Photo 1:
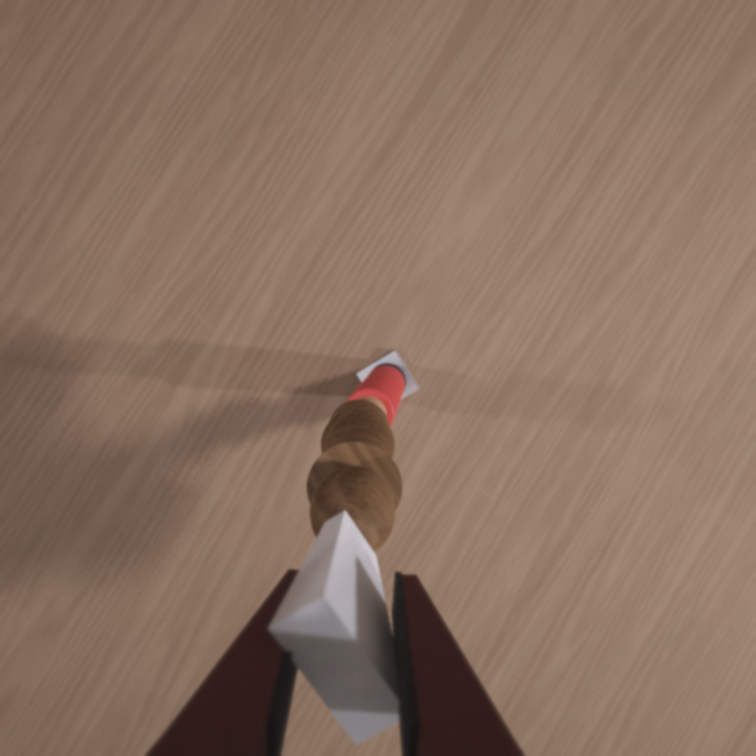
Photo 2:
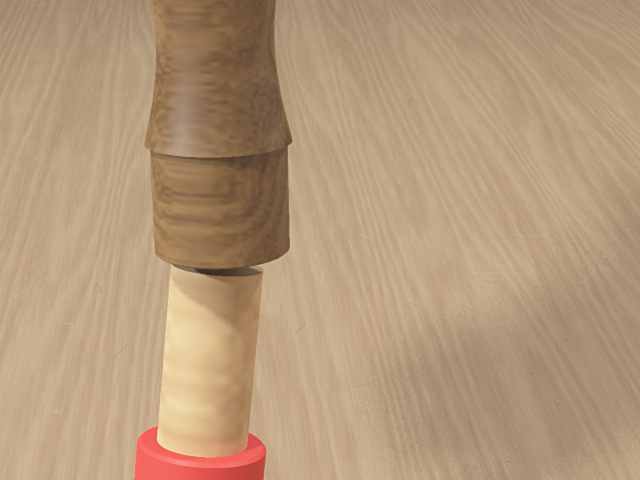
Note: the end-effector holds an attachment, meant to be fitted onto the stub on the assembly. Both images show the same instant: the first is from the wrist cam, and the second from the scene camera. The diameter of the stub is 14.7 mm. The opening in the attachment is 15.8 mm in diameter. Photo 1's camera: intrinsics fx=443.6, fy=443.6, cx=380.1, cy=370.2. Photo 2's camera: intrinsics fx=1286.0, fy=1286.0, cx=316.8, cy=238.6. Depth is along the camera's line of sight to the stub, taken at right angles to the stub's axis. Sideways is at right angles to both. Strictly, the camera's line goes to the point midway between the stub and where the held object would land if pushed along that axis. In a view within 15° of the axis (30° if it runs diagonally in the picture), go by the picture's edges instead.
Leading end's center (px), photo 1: (359, 429)
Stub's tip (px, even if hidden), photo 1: (355, 436)
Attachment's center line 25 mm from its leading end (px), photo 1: (357, 454)
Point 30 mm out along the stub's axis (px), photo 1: (336, 470)
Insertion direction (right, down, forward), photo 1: [0.13, -0.18, 0.98]
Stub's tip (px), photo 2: (217, 266)
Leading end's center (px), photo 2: (222, 249)
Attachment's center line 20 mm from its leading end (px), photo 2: (218, 122)
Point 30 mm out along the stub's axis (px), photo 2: (233, 77)
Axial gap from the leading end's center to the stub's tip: 4 mm
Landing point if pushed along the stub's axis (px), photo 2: (220, 272)
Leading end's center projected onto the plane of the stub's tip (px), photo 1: (361, 425)
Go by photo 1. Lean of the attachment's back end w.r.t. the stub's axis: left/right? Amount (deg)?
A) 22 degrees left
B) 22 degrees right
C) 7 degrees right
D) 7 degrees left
C
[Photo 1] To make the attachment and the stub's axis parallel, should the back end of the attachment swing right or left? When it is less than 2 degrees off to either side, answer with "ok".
Left
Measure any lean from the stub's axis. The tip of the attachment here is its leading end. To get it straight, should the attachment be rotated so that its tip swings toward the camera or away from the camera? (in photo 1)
Toward the camera
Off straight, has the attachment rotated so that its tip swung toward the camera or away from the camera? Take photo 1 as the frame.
Away from the camera
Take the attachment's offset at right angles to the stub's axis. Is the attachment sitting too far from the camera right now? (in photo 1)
No
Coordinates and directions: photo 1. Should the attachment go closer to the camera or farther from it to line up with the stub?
Farther
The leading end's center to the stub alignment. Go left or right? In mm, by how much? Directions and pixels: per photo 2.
1 mm left
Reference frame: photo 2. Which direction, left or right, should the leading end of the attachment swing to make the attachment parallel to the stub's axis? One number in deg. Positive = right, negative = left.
-7
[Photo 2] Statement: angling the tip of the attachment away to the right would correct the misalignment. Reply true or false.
false
